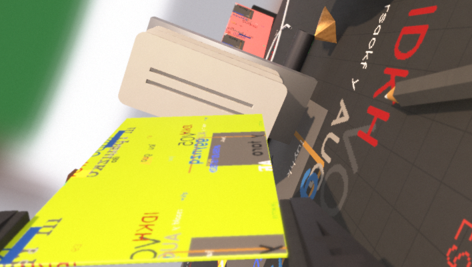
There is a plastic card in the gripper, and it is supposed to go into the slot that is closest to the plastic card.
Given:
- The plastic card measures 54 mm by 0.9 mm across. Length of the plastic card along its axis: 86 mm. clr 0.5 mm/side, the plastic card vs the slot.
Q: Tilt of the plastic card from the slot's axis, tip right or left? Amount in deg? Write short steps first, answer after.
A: Tip at x=194, y=116
50 mm back along its center line: x=173, y=172
If it were straight, that would be at x=175, y=173
The difference has a component of 2.3 px left
At about 3.69 px/mm, that's 2.3 / 3.69 = 0.6 mm
Its rear end leans asin(0.6 / 50) = 1° that way, so its tip points right
Final answer: Right, 1°
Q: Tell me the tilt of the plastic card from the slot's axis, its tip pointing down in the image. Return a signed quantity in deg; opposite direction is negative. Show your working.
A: Tip at x=194, y=116
50 mm back along its center line: x=173, y=172
If it were straight, that would be at x=175, y=173
The difference has a component of 0.7 px up in the image
At about 3.32 px/mm, that's 0.7 / 3.32 = 0.2 mm
Its rear end leans asin(0.2 / 50) = 0° that way
Final answer: 0
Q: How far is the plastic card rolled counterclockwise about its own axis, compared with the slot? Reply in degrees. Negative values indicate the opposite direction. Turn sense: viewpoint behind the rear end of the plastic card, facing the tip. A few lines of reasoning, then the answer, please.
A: Across its tip, its midline runs from x=130, y=118 to x=258, y=114
Matched to the slot, that would run from x=132, y=94 to x=254, y=138
So it's rolled about 23° counterclockwise
Final answer: 23
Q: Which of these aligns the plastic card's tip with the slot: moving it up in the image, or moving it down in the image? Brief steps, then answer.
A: Tip at x=194, y=116, slot at x=202, y=88
Gap along the axis ≈ 42.3 mm
Pushed straight in, it lands at x=203, y=91
Its miss has a component of 2.7 px down in the image
Scale that way ≈ 1.91 px/mm
Offset = 2.7 / 1.91 = 1.4 mm
Final answer: Up
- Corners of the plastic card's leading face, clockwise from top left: x=130, y=117, x=258, y=113, x=258, y=115, x=130, y=120
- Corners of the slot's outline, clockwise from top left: x=151, y=67, x=252, y=104, x=251, y=108, x=150, y=71
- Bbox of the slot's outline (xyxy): [150, 67, 252, 108]
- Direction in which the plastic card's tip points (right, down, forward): [-0.03, -0.28, 0.96]
